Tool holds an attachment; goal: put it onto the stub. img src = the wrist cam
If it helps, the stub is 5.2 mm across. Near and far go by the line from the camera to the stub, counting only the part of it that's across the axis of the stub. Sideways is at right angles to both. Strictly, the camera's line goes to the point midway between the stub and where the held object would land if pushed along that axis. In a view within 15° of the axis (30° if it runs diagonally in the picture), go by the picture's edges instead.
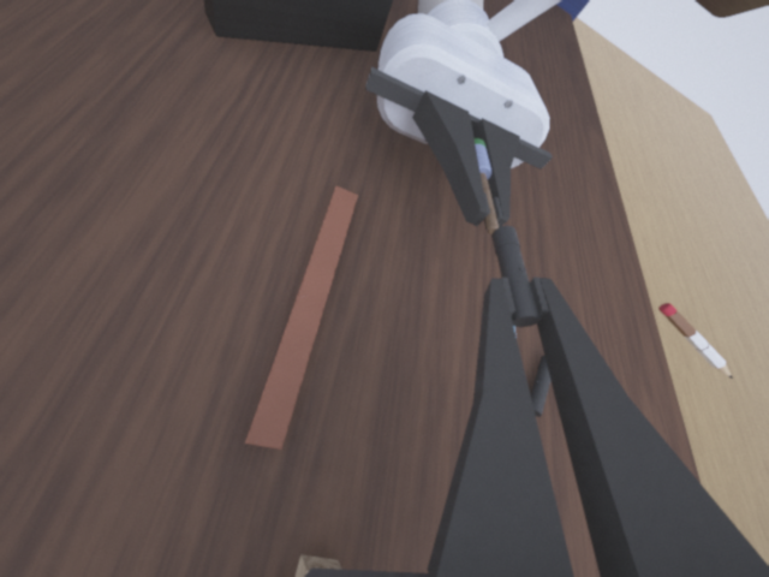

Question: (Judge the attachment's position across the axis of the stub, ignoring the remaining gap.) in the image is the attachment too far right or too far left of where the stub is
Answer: too far right

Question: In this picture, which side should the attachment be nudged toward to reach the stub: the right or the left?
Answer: It should be nudged toward the left.

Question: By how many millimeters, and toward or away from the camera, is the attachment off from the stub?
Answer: 9.2 mm toward the camera.

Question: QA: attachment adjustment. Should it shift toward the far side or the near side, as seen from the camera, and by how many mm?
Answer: Far side, 9.2 mm

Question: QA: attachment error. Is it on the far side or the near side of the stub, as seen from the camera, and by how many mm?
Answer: Near side, 9.2 mm
